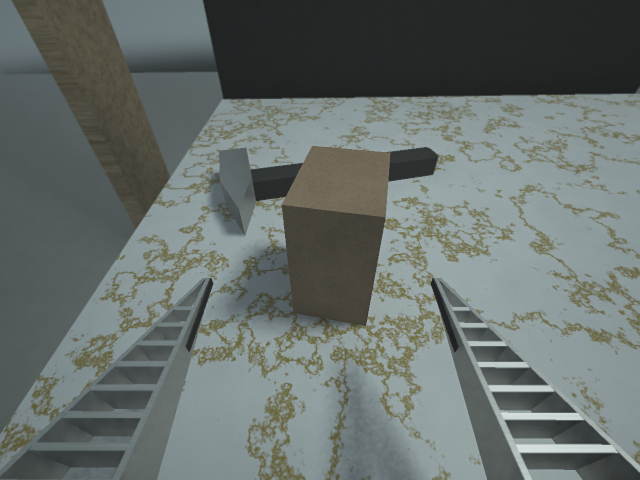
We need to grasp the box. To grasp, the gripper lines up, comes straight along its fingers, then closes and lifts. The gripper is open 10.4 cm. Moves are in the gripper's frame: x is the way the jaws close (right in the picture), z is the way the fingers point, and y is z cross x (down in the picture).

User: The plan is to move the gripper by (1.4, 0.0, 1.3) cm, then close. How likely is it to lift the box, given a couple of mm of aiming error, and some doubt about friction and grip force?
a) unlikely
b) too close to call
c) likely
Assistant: a
